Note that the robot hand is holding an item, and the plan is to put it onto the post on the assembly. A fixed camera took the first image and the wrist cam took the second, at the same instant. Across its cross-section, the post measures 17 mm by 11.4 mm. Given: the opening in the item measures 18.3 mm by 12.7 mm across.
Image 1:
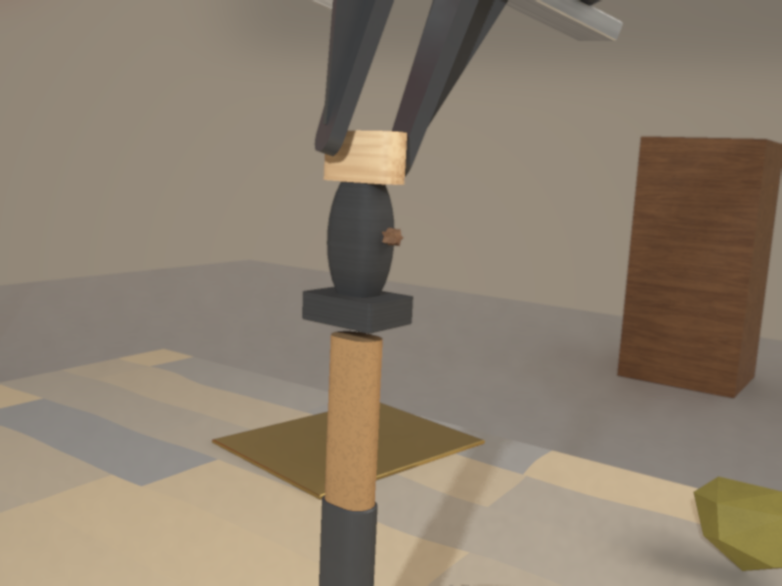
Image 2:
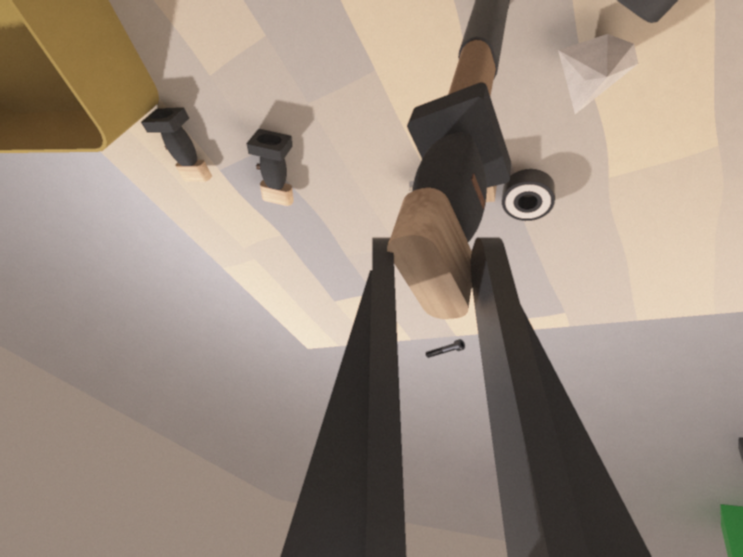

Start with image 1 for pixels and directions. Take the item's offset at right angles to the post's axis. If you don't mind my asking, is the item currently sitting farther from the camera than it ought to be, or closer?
farther
